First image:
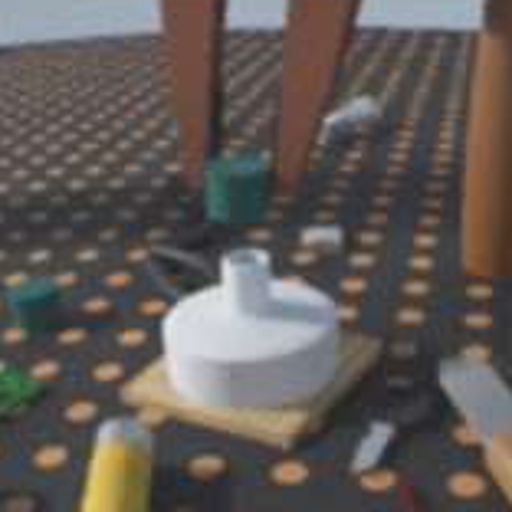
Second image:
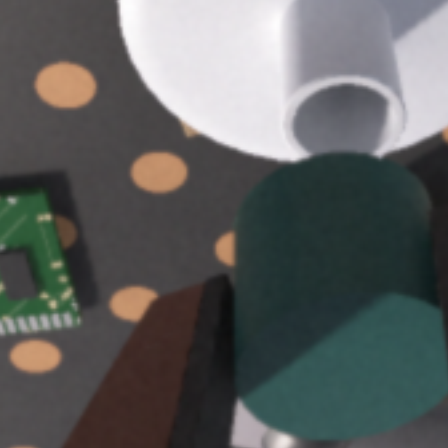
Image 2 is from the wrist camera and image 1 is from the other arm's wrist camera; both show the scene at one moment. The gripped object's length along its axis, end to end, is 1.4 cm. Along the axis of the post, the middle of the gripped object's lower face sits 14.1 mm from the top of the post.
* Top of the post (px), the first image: [245, 258]
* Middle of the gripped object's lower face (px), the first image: [241, 210]
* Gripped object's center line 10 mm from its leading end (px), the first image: [240, 178]
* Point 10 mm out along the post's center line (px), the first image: [243, 227]
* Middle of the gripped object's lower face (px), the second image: [333, 222]
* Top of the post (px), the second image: [344, 123]
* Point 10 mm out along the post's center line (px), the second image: [352, 199]
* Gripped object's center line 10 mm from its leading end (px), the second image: [345, 322]
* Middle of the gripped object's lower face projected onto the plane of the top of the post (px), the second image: [324, 111]
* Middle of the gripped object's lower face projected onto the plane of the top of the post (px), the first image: [245, 255]
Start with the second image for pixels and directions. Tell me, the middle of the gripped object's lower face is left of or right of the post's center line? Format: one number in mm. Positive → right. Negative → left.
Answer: -2
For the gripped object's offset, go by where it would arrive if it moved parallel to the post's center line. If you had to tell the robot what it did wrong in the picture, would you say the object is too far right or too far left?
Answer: I'd say it's too far left.
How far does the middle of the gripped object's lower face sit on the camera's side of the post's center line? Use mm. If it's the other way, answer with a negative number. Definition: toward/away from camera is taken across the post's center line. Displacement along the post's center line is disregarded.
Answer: 2
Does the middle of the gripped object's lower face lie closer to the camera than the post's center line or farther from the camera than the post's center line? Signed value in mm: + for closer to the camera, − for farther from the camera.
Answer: 2
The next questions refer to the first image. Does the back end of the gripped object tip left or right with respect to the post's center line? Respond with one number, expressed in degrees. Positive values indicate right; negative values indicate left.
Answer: 1.4
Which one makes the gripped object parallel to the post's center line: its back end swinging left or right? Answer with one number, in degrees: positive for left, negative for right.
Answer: 1.4
